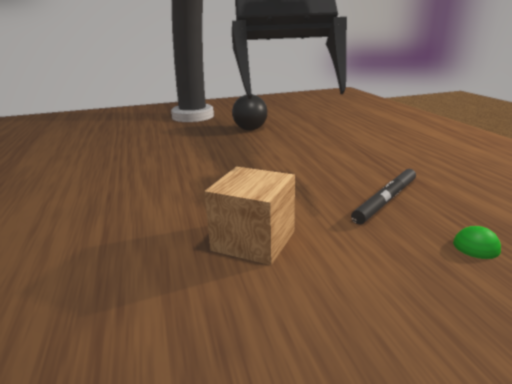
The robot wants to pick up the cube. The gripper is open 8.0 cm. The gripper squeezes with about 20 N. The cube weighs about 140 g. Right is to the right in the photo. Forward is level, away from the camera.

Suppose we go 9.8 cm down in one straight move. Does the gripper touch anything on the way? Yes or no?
Yes
